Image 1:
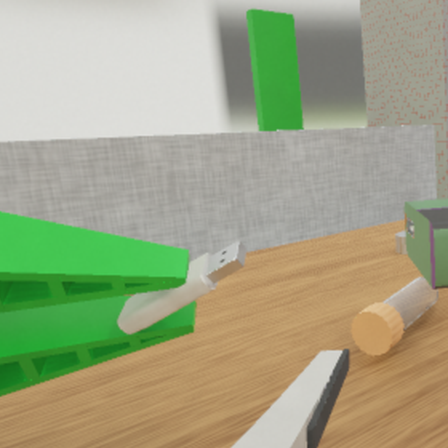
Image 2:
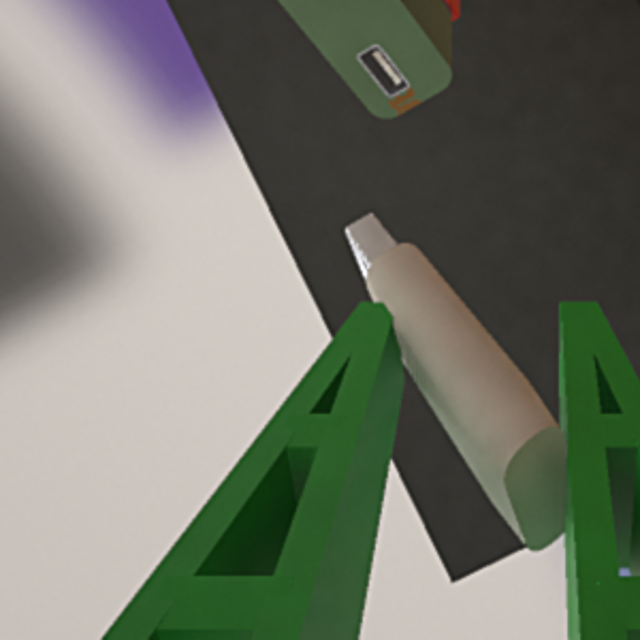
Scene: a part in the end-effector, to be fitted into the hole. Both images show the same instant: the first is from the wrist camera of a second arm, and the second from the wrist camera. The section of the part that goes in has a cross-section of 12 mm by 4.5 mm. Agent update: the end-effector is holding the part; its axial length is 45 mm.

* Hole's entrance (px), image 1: (410, 227)
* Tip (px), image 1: (241, 253)
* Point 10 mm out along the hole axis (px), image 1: (384, 229)
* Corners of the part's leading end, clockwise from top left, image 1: (239, 239), (247, 248), (244, 267), (235, 258)
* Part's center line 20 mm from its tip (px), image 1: (192, 281)
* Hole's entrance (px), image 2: (383, 71)
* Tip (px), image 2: (370, 249)
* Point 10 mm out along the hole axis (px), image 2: (379, 93)
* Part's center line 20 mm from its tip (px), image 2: (429, 331)
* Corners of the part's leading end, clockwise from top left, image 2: (343, 227), (371, 211), (394, 270), (368, 287)
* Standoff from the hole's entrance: 59.9 mm
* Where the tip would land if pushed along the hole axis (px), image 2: (397, 62)
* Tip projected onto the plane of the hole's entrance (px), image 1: (410, 237)

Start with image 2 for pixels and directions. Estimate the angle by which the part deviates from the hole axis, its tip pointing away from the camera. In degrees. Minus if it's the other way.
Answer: 13

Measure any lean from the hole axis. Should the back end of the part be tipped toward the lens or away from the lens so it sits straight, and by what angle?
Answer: Away from the lens, 13°

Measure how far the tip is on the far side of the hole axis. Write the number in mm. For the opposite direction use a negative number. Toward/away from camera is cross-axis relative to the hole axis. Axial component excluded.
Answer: -2.8

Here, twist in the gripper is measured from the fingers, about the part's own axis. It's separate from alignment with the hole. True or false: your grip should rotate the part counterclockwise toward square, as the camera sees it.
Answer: False

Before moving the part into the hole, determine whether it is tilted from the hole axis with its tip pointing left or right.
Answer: Left

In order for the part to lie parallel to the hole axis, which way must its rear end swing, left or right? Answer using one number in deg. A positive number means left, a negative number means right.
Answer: 26

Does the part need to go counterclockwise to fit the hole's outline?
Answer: Yes
